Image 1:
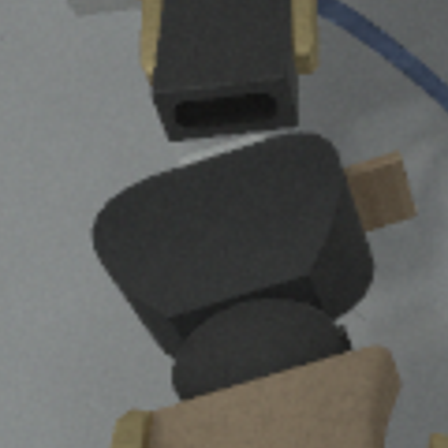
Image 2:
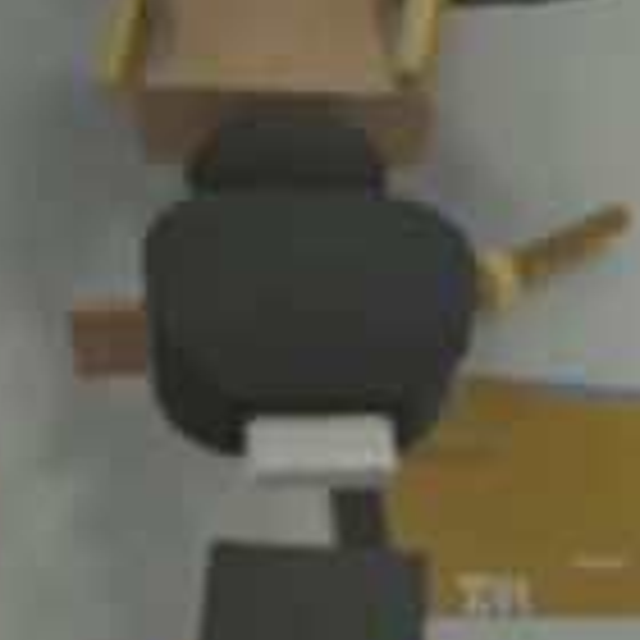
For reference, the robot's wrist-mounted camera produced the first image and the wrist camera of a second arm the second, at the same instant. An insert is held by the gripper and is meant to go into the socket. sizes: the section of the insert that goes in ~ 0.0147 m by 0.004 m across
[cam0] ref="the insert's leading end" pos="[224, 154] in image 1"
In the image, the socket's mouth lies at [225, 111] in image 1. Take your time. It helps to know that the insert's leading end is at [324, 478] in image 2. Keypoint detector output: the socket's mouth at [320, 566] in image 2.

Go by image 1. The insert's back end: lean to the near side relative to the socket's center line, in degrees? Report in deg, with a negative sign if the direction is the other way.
3
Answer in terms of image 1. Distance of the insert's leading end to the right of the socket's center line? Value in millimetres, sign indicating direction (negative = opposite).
0.2
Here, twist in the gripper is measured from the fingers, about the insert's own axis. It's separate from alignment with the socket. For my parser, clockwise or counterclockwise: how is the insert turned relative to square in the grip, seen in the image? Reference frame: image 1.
counterclockwise
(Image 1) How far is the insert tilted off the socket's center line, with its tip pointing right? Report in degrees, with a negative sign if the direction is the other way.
-9
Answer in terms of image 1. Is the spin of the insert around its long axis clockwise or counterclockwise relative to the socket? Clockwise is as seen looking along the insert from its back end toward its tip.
counterclockwise
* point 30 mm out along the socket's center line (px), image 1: [214, 262]
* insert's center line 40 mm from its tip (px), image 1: [260, 372]
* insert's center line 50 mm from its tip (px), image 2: [282, 98]
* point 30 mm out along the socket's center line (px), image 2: [340, 313]
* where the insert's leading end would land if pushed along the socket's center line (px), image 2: [317, 565]
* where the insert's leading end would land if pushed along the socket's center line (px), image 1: [227, 109]
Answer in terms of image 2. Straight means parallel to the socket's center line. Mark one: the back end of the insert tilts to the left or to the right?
left
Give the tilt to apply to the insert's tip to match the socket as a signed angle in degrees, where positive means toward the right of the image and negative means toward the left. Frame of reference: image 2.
-9°
